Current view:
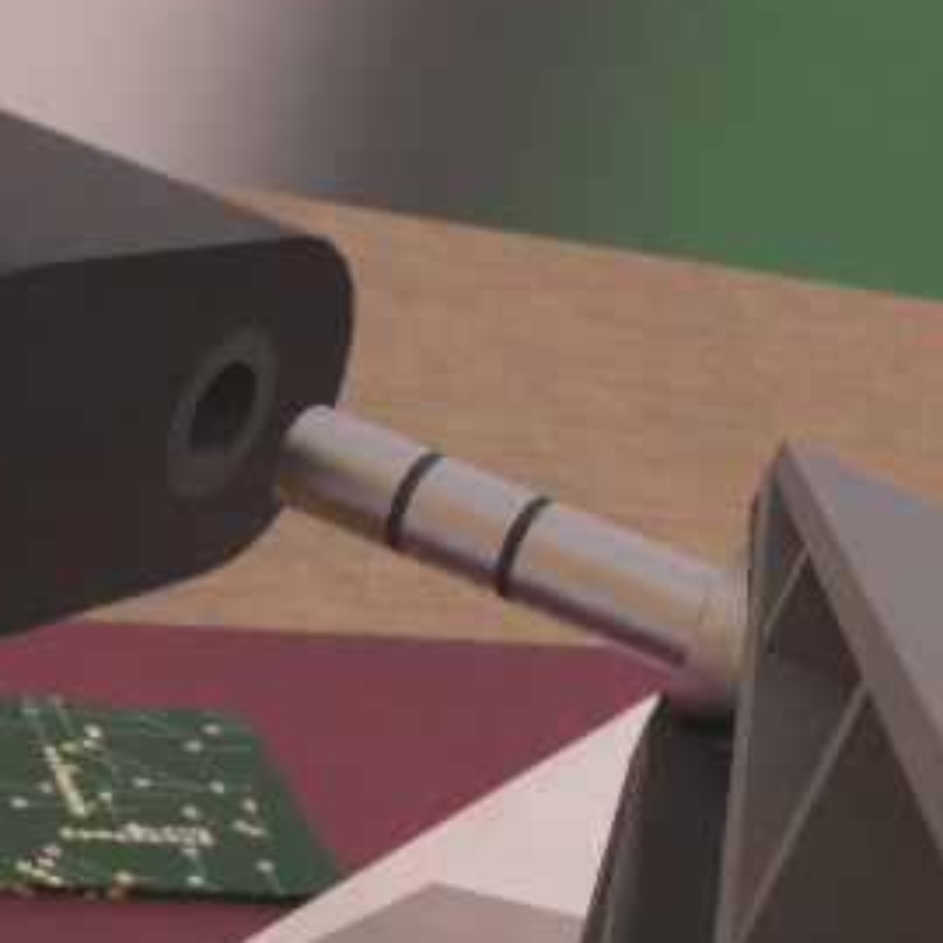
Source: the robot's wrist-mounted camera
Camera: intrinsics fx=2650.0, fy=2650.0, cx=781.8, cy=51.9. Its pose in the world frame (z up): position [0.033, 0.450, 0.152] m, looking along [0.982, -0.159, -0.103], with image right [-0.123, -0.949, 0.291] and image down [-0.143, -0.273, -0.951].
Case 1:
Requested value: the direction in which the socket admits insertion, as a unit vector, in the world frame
[0.49, 0.87, 0.00]
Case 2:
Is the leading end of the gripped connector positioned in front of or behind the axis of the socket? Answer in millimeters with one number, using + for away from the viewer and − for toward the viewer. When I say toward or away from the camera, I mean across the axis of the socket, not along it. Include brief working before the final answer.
Tip at (290, 449), socket at (221, 413)
Gap along the axis ≈ 5.8 mm
Pushed straight in, it lands at (212, 415)
Its miss has a component of 7.7 px toward the viewer
Scale that way ≈ 7.75 px/mm
Offset = 7.7 / 7.75 = 1.0 mm
=> -1.0
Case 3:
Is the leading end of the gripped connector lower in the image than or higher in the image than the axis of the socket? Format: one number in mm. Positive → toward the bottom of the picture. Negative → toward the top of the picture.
0.3
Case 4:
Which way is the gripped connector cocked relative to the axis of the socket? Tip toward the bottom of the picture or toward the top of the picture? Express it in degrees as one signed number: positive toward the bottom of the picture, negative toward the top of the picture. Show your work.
Tip at (290, 449)
20 mm back along its center line: (575, 569)
If it were straight, that would be at (574, 572)
The difference has a component of 3.7 px toward the top of the picture
At about 17.57 px/mm, that's 3.7 / 17.57 = 0.2 mm
Its back end leans asin(0.2 / 20) = 1° that way, so its tip points toward the bottom of the picture
=> 1
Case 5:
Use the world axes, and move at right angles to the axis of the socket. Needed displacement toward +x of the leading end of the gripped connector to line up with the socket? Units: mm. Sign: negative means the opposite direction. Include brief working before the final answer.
Move toward the bottom of the picture ≈ -0.3 mm, along [-0.28, 0.16, -0.95]
Move away from the viewer ≈ 1.0 mm, along [0.83, -0.46, -0.32]
x: -0.3 × -0.28 + 1.0 × 0.83 = 0.9 mm
=> 0.9
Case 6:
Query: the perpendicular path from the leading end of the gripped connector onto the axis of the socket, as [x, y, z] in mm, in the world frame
[0.9, -0.5, 0.0]
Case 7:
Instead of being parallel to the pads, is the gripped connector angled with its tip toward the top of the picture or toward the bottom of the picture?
down
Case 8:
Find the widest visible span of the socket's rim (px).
113
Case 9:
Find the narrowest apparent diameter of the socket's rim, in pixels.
52
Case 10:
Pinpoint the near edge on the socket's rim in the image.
(197, 402)
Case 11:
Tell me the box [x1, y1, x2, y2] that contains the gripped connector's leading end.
[268, 414, 311, 483]
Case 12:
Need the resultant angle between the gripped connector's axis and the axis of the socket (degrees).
1
